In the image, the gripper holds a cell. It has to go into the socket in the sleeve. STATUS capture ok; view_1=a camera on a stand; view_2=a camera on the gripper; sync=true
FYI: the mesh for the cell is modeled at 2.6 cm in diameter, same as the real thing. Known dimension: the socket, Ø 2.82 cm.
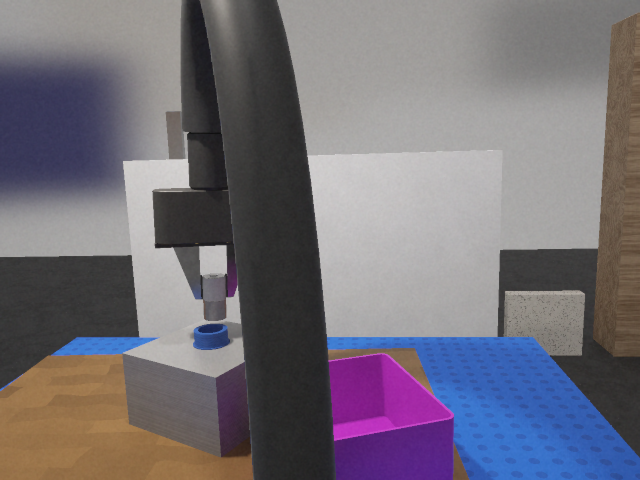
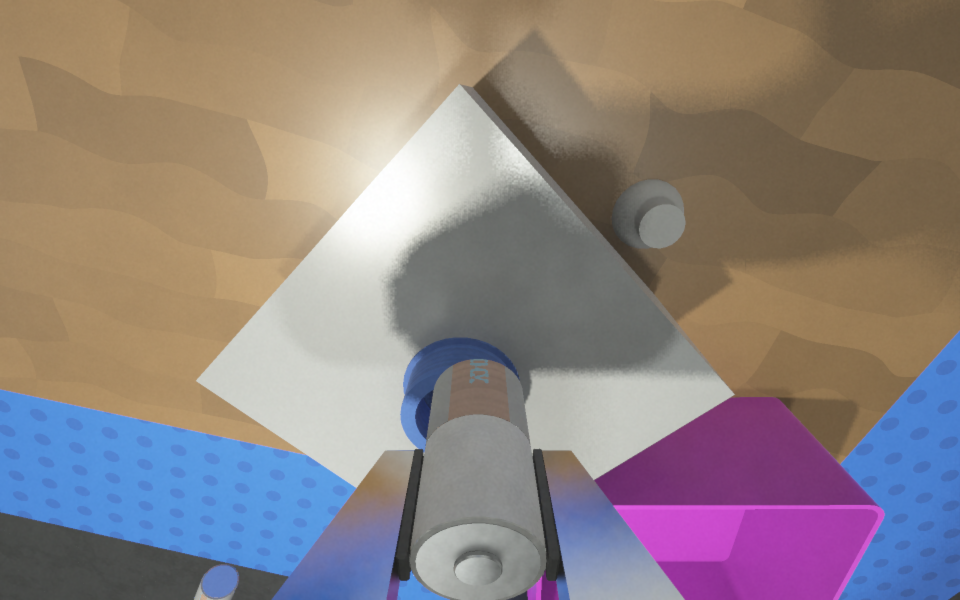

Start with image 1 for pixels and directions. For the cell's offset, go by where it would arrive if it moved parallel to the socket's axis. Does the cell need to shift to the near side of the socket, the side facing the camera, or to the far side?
near

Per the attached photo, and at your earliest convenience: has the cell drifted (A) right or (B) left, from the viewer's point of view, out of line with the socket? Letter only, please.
A

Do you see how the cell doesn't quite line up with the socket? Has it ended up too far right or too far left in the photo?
It's ended up too far right.

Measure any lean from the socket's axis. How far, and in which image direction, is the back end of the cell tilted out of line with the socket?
2° to the right
